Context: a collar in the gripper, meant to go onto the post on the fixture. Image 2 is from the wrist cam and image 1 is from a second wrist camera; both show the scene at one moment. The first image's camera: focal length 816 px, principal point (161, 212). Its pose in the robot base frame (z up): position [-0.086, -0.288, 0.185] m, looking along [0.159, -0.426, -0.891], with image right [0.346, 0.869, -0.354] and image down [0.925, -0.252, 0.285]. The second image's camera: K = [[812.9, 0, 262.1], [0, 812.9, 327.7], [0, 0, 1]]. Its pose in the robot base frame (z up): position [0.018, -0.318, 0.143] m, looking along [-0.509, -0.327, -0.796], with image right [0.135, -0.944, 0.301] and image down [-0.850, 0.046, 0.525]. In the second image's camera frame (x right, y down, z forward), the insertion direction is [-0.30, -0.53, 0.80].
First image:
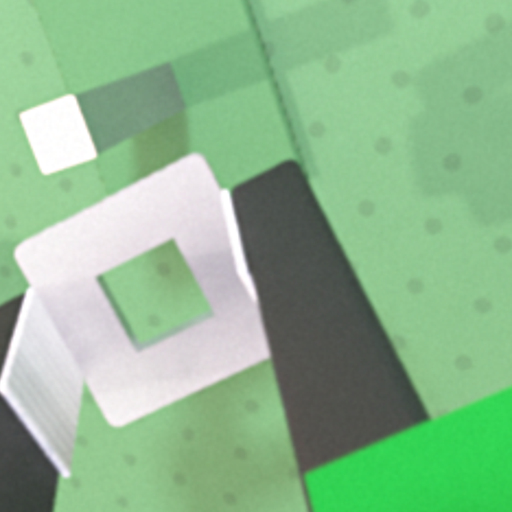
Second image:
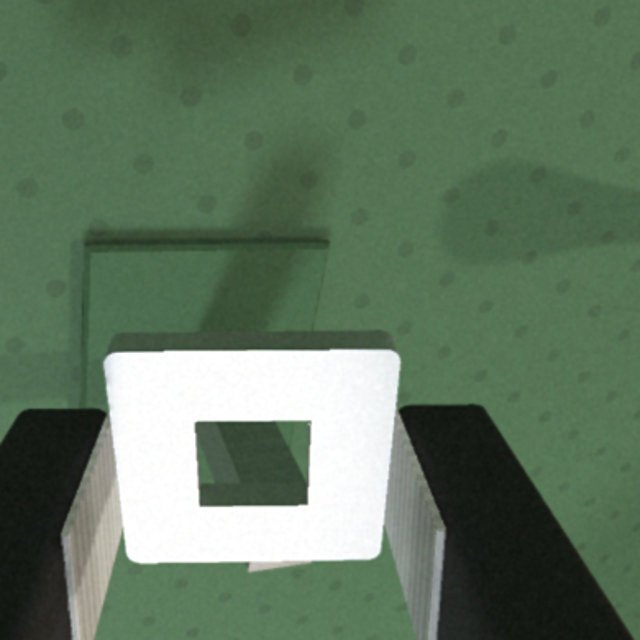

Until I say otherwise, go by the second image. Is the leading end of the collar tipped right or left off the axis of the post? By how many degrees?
Right, 15 deg
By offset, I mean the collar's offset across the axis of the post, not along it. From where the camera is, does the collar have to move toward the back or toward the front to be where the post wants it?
back
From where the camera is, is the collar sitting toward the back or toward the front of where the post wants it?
front
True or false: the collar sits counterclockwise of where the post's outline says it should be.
True.
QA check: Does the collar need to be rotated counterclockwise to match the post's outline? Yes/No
No
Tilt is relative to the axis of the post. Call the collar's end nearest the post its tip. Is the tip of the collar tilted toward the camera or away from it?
away
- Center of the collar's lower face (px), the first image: (157, 288)
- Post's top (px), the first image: (57, 135)
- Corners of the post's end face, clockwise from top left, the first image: (21, 115), (72, 95), (95, 155), (44, 173)
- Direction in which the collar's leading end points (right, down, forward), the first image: [0.10, -0.19, 0.98]
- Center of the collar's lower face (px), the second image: (253, 441)
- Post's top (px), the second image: (285, 543)
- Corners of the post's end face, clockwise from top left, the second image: (257, 522), (322, 513), (311, 562), (248, 571)
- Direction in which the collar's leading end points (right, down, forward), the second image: [-0.02, -0.53, 0.85]
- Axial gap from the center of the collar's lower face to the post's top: 8.3 mm
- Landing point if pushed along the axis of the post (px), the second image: (236, 405)
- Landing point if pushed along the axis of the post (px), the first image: (173, 271)
